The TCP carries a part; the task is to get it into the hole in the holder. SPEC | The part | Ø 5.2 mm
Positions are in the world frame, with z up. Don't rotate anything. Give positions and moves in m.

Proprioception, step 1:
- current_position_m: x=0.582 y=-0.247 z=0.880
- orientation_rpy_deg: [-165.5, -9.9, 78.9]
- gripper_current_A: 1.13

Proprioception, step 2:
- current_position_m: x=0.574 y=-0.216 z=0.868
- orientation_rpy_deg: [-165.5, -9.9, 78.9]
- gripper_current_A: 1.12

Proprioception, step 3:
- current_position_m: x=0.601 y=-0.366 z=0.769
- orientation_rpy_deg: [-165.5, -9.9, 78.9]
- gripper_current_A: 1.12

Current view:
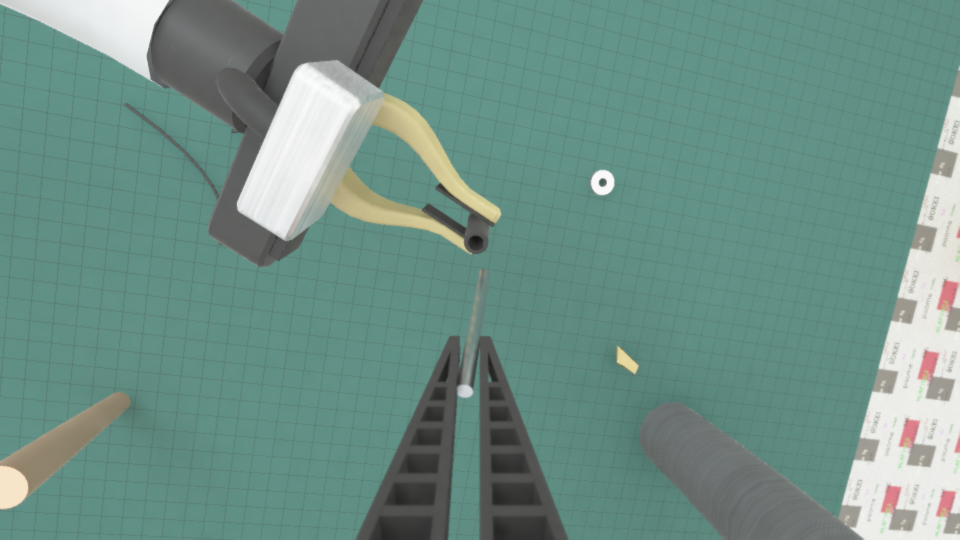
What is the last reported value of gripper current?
1.12 A
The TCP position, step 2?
x=0.574 y=-0.216 z=0.868
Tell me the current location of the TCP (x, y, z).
x=0.601 y=-0.366 z=0.769
